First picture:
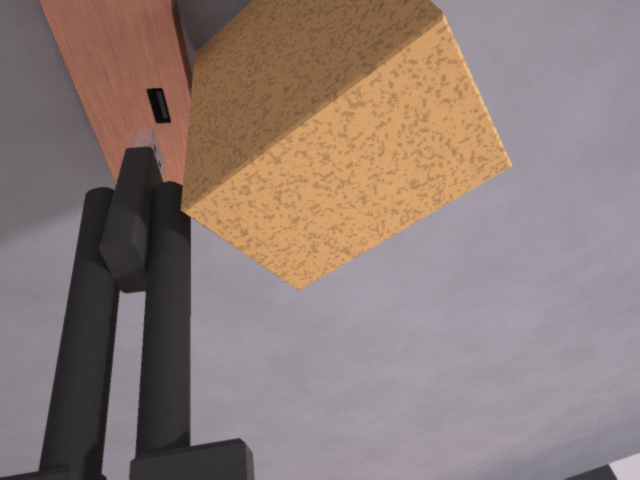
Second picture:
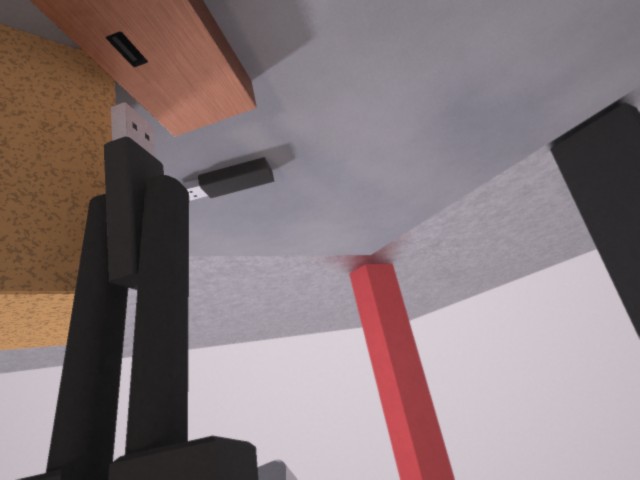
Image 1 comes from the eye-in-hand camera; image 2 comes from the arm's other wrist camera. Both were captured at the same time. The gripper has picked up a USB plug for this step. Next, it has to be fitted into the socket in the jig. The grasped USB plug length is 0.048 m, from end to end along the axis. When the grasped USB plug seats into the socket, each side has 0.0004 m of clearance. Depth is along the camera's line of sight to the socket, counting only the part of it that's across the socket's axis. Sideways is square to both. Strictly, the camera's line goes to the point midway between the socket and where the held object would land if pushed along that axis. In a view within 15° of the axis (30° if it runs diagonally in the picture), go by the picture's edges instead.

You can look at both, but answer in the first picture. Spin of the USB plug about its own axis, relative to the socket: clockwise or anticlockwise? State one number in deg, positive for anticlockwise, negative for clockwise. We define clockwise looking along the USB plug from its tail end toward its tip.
0

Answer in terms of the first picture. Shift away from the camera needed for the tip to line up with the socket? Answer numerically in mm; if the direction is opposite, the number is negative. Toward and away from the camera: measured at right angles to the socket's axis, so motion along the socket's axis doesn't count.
0.0

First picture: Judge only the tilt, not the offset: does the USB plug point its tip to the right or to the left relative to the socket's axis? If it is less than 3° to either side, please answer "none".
none

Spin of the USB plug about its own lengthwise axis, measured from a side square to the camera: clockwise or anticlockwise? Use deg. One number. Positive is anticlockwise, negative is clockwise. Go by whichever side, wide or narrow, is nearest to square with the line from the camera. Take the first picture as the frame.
23
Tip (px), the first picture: [151, 146]
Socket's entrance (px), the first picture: [159, 106]
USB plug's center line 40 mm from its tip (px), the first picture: [132, 243]
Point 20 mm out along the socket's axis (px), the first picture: [152, 139]
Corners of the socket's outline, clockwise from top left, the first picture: [145, 88], [162, 87], [171, 122], [156, 123]
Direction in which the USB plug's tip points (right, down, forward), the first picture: [-0.17, -0.71, 0.68]
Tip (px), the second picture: [132, 117]
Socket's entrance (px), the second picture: [127, 50]
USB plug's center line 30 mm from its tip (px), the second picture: [139, 215]
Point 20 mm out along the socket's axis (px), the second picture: [131, 105]
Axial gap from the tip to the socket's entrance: 23.9 mm
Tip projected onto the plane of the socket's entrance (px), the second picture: [127, 50]
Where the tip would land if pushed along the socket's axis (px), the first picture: [159, 106]

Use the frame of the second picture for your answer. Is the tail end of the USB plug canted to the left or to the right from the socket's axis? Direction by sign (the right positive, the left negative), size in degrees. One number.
0
